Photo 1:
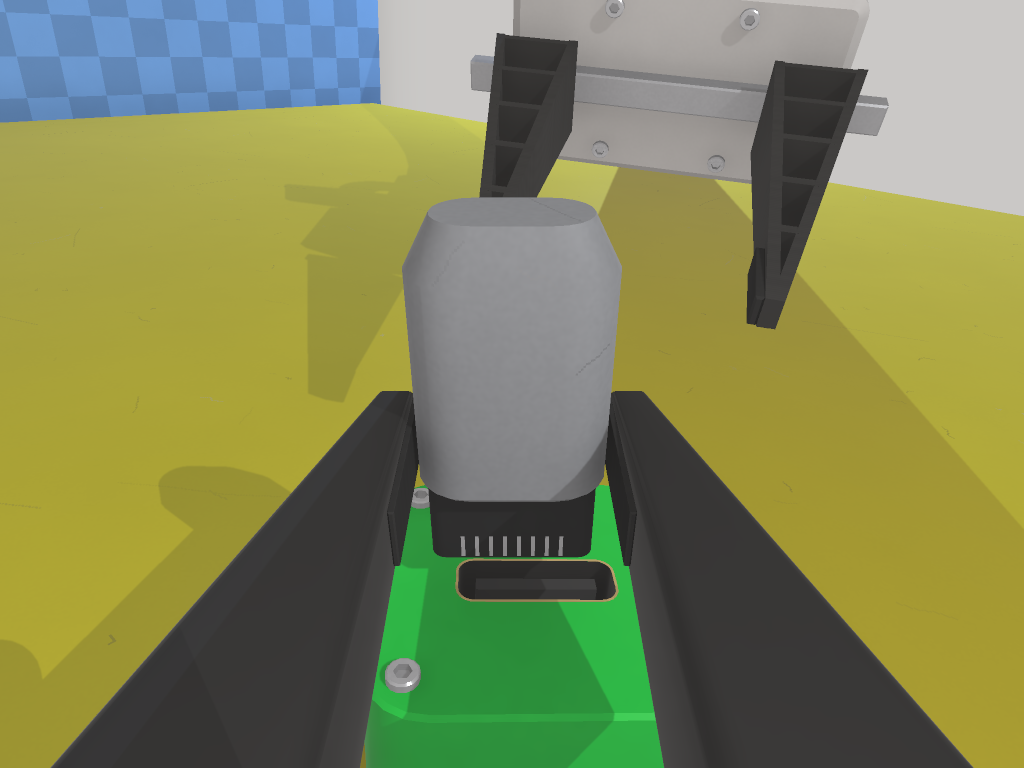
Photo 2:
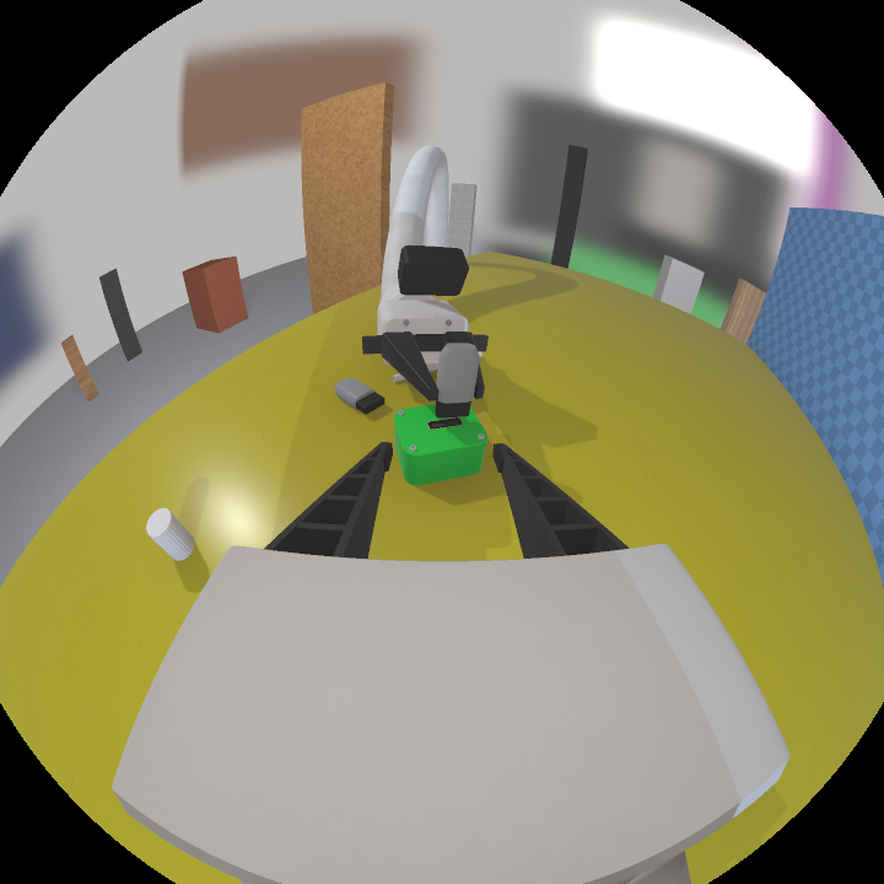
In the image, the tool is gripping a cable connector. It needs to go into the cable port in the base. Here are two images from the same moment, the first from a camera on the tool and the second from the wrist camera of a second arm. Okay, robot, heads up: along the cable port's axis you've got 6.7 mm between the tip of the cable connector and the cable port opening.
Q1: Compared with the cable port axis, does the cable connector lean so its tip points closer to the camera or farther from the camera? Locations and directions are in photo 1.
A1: farther
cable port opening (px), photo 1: (536, 579)
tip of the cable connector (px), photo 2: (452, 414)
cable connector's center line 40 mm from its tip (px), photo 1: (511, 262)
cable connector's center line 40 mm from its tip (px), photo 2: (459, 355)
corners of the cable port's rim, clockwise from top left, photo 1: (458, 560), (608, 561), (618, 600), (457, 599)
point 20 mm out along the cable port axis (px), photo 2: (447, 397)
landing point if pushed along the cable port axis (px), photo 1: (509, 577)
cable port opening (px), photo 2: (445, 423)
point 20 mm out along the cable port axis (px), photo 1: (547, 460)
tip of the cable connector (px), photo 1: (511, 539)
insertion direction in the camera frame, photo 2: [-0.06, 0.71, 0.70]
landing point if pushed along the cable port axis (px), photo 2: (451, 422)
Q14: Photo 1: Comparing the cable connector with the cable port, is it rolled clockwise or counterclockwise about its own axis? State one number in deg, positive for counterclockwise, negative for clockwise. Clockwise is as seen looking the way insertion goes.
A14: -3
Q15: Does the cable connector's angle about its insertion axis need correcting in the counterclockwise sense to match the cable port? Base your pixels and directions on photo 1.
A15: Yes.
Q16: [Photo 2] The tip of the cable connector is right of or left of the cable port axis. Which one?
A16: right
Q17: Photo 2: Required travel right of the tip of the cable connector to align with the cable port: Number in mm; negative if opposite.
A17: -3.7
